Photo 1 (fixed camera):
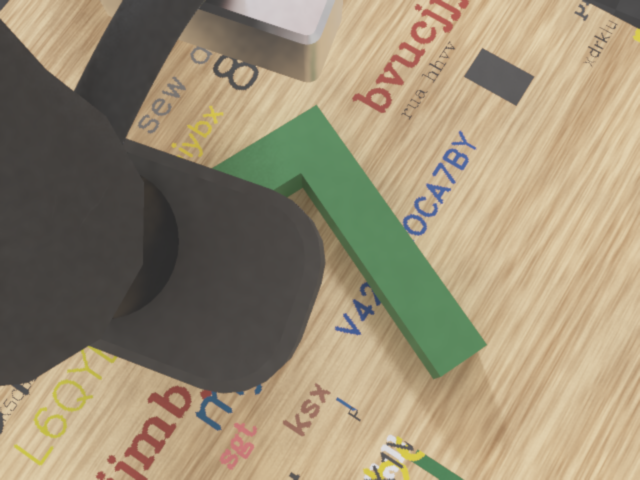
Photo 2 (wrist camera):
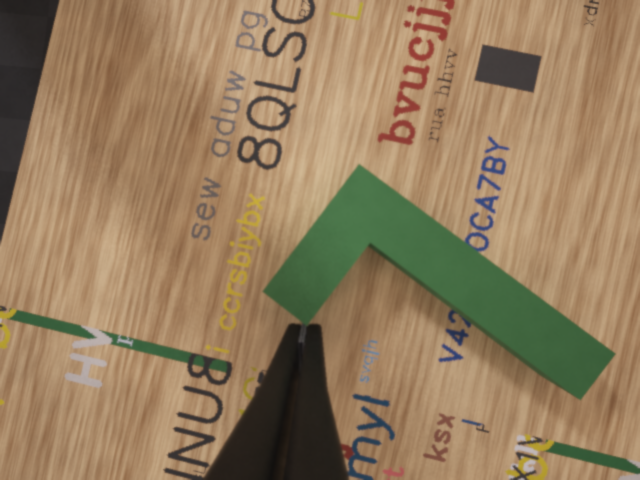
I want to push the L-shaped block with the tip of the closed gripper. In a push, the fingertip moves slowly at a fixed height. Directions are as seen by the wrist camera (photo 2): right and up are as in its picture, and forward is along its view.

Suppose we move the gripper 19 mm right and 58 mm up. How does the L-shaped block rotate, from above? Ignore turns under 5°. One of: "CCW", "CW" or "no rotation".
CW
